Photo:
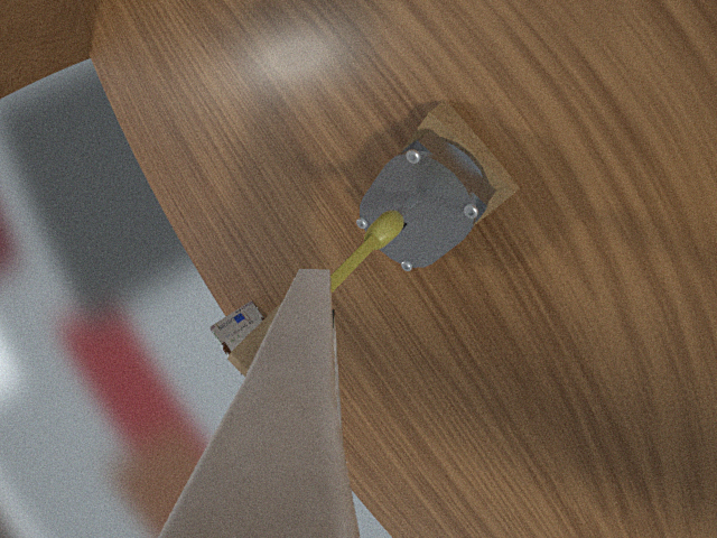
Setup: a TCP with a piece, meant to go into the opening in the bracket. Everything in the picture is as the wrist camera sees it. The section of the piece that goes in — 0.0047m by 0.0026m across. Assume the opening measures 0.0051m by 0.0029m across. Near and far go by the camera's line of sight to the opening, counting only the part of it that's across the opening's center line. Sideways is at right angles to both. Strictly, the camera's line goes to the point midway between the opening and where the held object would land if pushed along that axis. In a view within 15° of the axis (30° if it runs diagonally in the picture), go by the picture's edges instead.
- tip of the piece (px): [414, 199]
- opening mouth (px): [401, 224]
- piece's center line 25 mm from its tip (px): [368, 245]
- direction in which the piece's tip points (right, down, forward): [0.59, -0.63, 0.51]
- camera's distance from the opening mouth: 14.1 cm
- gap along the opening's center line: 0.22 cm
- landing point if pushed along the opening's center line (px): [417, 195]

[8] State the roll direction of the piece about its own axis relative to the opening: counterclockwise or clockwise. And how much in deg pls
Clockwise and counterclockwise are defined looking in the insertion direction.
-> Hard to tell from this view: probably between 14° clockwise and 17° counterclockwise. A closer look or another angle would help.

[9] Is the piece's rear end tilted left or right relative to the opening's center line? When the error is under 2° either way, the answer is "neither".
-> neither

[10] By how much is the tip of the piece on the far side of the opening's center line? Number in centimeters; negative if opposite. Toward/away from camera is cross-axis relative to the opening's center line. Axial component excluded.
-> -1.63

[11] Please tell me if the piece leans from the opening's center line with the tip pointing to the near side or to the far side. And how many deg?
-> 0°
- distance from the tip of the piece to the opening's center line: 1.65 cm
